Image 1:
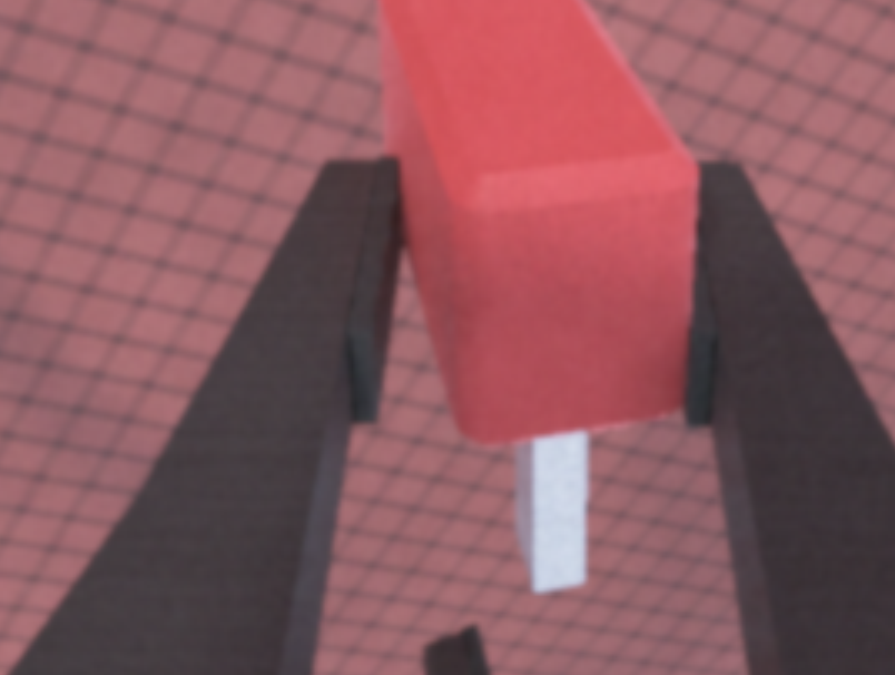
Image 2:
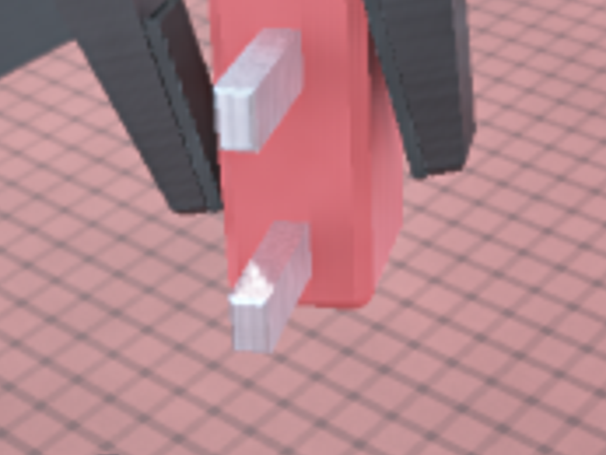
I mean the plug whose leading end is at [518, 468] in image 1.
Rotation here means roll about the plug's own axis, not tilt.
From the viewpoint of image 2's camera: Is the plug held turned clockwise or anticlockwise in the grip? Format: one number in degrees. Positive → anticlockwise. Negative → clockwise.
-14

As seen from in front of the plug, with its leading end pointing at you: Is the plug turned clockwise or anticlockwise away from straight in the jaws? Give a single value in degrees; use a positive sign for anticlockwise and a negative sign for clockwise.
-14
